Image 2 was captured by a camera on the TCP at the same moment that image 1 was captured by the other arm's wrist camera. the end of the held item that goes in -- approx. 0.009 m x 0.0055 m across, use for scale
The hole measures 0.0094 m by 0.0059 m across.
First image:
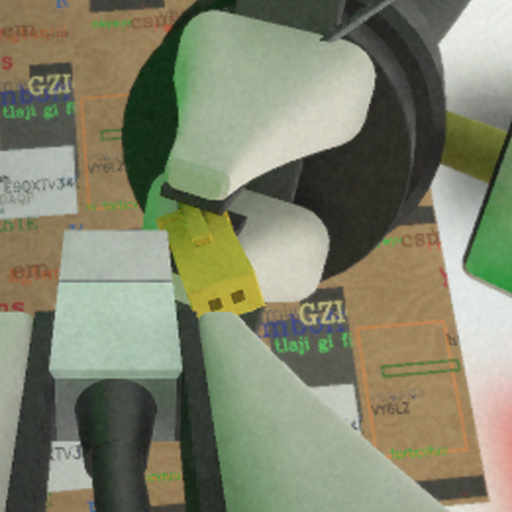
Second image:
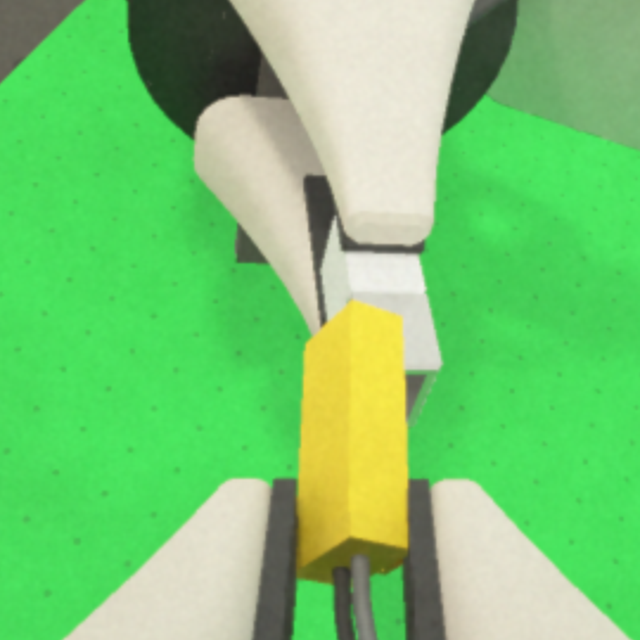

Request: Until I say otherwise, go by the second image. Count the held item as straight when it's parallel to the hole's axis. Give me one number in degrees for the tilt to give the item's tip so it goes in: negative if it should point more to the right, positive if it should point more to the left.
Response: +8°
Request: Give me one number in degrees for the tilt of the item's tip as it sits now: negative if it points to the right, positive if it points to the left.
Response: -8°
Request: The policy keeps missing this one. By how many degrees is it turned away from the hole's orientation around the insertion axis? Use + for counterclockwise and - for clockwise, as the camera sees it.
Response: -19°
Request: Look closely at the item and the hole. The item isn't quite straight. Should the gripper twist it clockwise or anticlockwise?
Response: anticlockwise
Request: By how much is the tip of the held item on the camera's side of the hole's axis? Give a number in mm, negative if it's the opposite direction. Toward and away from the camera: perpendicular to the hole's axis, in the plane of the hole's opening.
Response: 15.4
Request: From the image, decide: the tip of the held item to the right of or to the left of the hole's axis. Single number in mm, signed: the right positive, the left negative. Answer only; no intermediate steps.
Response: -2.6
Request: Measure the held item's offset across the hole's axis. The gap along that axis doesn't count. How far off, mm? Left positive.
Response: 2.6 mm
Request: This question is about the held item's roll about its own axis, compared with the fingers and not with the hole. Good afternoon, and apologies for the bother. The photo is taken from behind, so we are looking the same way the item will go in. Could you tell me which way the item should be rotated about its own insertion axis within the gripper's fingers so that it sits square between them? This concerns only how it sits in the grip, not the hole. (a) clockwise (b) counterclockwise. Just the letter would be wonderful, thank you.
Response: b
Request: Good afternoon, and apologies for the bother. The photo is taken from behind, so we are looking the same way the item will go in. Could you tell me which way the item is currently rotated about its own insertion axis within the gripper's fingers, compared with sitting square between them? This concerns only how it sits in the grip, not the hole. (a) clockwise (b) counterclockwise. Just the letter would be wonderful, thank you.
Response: a
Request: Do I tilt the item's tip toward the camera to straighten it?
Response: No.
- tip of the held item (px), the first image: [226, 300]
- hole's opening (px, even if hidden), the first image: [115, 259]
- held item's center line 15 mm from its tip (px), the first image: [203, 245]
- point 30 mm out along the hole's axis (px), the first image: [115, 148]
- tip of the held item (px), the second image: [353, 328]
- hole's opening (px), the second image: [390, 399]
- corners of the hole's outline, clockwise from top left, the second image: [372, 374], [427, 374], [406, 422], [355, 422]
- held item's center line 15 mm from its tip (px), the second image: [351, 476]
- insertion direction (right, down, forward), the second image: [-0.14, -0.73, 0.66]
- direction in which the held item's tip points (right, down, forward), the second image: [-0.01, -0.78, 0.62]
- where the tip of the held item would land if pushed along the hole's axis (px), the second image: [351, 318]
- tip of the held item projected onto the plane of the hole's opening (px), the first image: [228, 306]
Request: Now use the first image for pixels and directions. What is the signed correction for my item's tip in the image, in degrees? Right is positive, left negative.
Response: -6°
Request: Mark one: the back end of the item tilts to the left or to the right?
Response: left
